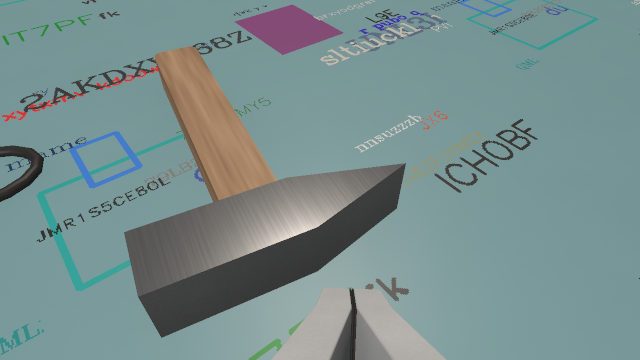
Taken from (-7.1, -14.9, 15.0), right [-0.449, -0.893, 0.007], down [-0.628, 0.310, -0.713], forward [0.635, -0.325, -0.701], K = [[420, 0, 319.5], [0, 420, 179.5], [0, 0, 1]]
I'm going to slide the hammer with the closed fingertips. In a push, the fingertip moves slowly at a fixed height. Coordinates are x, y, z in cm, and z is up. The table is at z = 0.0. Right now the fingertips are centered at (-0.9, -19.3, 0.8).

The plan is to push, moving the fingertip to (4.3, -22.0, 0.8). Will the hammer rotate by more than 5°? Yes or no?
Yes

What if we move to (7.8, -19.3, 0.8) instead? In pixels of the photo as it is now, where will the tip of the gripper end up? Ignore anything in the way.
(263, 167)

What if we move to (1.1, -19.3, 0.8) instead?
(324, 270)

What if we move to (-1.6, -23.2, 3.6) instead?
(465, 243)

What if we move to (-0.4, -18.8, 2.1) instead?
(333, 288)

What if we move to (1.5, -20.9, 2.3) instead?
(356, 225)
